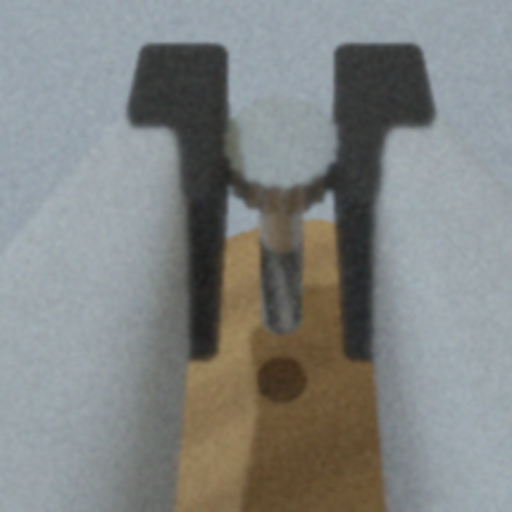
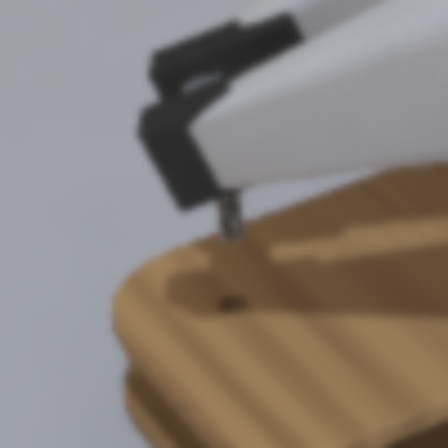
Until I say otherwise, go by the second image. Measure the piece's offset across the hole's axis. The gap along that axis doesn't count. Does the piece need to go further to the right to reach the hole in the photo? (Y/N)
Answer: N
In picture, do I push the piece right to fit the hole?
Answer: No
